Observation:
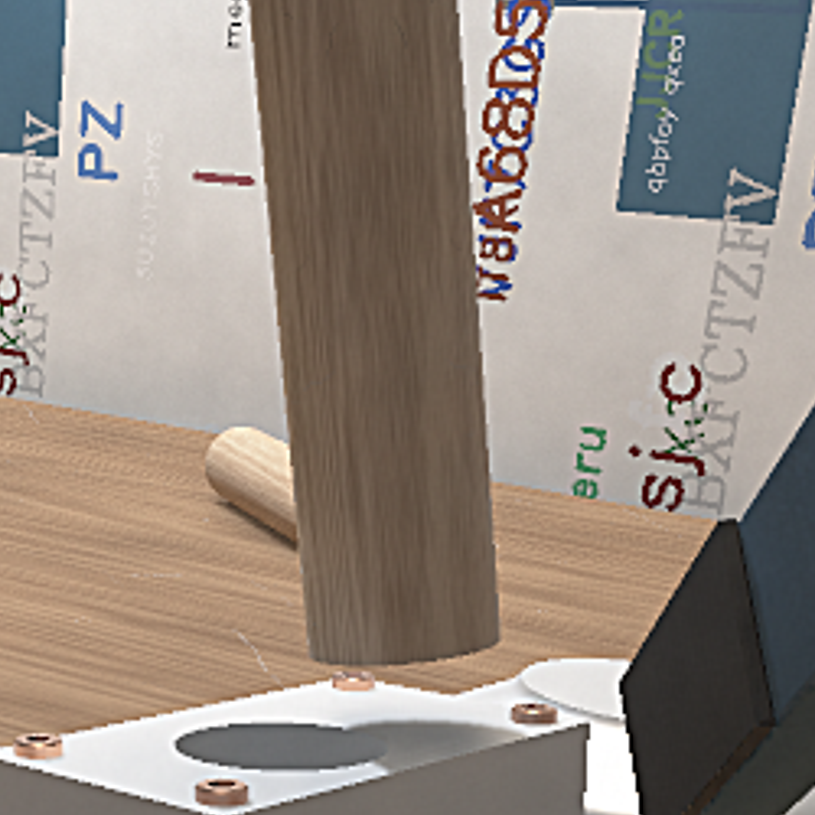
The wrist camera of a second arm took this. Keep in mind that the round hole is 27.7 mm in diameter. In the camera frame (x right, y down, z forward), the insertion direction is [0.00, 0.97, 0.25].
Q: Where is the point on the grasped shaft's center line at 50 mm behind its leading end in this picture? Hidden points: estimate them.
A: x=373, y=257

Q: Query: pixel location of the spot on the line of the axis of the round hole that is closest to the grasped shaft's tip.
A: x=282, y=659

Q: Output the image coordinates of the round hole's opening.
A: x=280, y=745

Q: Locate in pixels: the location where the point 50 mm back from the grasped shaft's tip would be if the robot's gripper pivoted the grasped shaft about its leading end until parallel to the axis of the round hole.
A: x=418, y=254

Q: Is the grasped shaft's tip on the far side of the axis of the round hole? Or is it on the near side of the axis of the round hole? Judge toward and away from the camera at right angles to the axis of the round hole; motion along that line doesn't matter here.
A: Far side

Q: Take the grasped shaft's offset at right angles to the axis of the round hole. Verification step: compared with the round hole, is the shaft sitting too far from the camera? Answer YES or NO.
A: YES

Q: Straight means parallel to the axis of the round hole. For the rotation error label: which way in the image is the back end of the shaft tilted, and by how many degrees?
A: Left, 7°

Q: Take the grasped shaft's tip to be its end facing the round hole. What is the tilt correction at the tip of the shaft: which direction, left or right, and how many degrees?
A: Left, 7°

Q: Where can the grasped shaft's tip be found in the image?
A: x=404, y=646

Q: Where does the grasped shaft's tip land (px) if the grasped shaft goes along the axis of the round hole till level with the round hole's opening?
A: x=401, y=728
